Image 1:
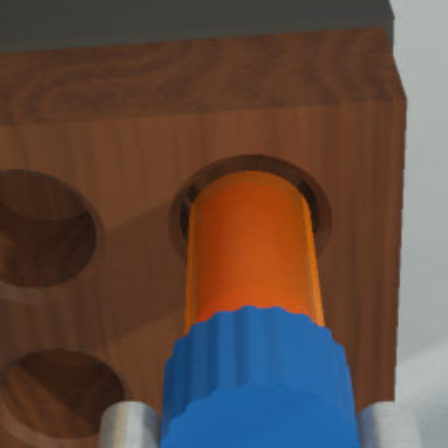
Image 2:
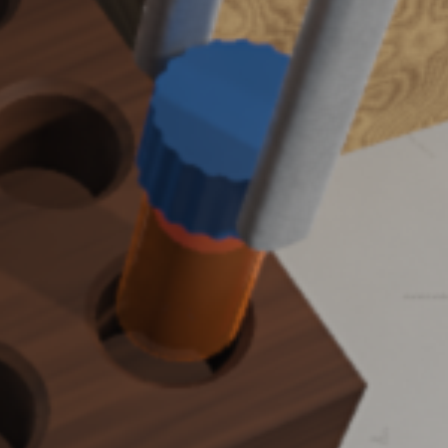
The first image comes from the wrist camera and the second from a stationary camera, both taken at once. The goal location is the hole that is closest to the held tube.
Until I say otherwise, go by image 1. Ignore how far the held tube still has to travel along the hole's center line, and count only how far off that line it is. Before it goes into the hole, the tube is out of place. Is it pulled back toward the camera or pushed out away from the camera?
Pulled back
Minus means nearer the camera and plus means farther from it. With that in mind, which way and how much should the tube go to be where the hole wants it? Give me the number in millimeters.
+1.2 mm
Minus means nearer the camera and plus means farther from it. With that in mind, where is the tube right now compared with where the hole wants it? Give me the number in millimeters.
-1.2 mm
